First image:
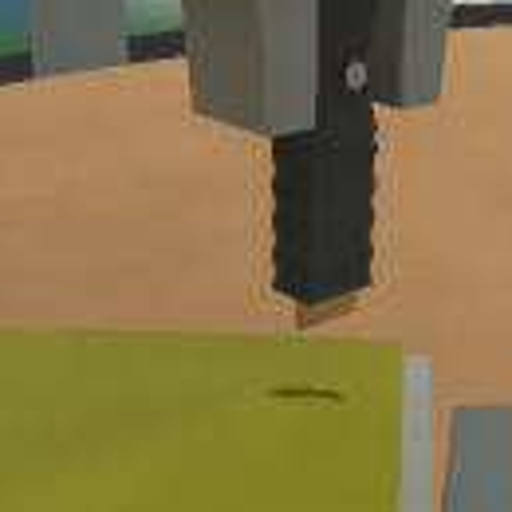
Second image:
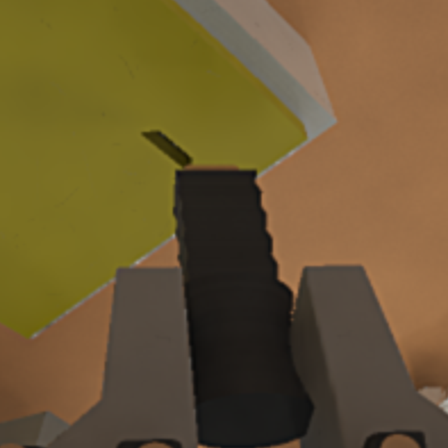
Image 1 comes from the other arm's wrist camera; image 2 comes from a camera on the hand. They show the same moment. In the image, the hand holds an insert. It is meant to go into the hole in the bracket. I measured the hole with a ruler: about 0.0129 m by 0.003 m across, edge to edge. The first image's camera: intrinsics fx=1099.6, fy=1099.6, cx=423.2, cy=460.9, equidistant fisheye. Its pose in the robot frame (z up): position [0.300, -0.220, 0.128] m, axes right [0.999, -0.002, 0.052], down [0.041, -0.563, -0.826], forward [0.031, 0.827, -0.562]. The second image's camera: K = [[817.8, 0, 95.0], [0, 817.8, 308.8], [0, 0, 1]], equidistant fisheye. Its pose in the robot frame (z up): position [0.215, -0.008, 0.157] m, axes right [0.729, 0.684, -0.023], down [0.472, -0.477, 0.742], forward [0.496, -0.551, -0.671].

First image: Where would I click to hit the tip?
(322, 318)
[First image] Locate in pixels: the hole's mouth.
(303, 393)
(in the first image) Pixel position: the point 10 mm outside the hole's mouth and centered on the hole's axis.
(303, 339)
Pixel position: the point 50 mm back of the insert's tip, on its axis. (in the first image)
(327, 14)
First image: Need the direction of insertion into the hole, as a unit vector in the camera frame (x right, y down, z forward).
[-0.05, 0.83, 0.56]
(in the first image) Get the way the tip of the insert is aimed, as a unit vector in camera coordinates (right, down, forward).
[-0.05, 0.84, 0.54]
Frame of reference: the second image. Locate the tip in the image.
(210, 171)
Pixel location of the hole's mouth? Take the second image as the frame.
(170, 149)
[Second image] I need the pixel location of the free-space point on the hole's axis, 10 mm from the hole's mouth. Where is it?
(173, 183)
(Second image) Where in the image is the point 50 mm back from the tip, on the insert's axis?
(246, 405)
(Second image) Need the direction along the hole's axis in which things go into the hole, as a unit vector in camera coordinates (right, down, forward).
[0.02, -0.74, 0.67]
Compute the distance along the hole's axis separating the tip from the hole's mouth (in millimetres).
10 mm
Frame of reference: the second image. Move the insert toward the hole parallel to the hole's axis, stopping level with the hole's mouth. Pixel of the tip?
(206, 136)
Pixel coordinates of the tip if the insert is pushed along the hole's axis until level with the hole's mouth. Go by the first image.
(321, 373)
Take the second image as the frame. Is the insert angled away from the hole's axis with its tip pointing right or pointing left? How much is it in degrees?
left, 1.2°
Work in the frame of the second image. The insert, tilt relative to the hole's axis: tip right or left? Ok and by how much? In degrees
left, 1.2°
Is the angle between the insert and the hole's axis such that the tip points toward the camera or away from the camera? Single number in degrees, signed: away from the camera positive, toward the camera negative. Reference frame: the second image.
+1.0
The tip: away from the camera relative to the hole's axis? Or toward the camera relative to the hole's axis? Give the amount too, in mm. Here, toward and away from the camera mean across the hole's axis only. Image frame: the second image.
toward, 2 mm
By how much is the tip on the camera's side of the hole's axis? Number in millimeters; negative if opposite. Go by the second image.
+2
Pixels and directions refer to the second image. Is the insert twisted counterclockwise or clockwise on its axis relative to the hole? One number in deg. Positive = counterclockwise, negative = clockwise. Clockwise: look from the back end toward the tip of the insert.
+44.6
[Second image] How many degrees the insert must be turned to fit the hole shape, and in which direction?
44.6° clockwise
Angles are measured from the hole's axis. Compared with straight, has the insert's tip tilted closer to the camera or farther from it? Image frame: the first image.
Closer to the camera.
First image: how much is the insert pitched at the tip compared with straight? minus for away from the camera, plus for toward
+1.6°
